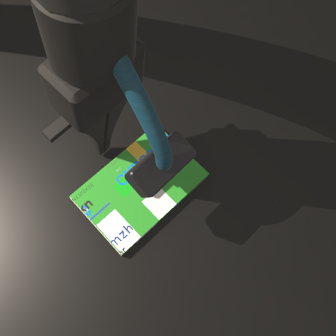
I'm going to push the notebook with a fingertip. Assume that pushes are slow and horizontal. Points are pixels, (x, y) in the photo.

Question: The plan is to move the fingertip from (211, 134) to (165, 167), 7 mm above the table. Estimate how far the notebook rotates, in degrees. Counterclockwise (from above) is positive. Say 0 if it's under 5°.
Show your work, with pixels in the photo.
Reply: In the photo, it goes mostly left.
The center of mass is at (139, 186).
The push's line passes through the center of mass.
Pushing left, through the center of mass, slides it with almost no turn.
Answer: 0
